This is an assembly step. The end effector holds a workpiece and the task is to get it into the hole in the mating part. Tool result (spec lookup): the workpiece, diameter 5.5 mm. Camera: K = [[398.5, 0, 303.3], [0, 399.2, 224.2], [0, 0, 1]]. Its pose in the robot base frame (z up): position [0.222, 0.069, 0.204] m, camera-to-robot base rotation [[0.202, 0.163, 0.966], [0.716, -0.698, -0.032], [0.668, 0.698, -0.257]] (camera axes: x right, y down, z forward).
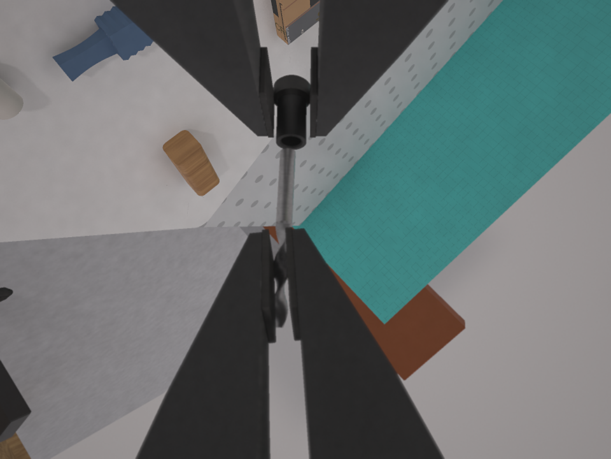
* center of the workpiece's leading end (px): [288, 150]
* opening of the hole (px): [291, 142]
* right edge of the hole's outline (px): [301, 142]
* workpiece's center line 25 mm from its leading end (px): [284, 219]
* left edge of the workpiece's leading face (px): [281, 150]
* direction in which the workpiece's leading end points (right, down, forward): [0.04, -0.96, 0.28]
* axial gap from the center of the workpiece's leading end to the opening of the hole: 3 mm
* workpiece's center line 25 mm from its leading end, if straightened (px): [286, 218]
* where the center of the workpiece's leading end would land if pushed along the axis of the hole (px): [288, 143]
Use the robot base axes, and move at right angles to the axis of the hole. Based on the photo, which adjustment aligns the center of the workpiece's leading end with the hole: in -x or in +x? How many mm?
1 mm -x
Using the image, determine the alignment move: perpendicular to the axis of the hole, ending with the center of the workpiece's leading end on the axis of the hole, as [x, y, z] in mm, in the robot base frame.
[-0.7, 1.0, 0.7]
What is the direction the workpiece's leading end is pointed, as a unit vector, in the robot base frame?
[0.12, 0.69, -0.72]
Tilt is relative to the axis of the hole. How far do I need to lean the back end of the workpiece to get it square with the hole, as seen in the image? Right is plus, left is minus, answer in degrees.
2°
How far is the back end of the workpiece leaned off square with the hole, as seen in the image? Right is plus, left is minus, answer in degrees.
-2°
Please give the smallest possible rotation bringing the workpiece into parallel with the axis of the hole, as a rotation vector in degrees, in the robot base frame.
[-2, -1, -2]
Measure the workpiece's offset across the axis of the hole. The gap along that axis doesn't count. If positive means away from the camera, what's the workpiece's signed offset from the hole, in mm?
+1 mm
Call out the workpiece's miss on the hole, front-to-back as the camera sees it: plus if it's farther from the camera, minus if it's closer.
+1 mm
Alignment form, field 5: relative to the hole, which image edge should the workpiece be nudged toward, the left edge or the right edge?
Right edge
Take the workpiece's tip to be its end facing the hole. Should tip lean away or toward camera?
away
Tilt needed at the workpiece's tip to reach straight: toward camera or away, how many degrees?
Away, 3°
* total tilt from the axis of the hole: 3°
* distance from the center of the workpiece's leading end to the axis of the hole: 1 mm
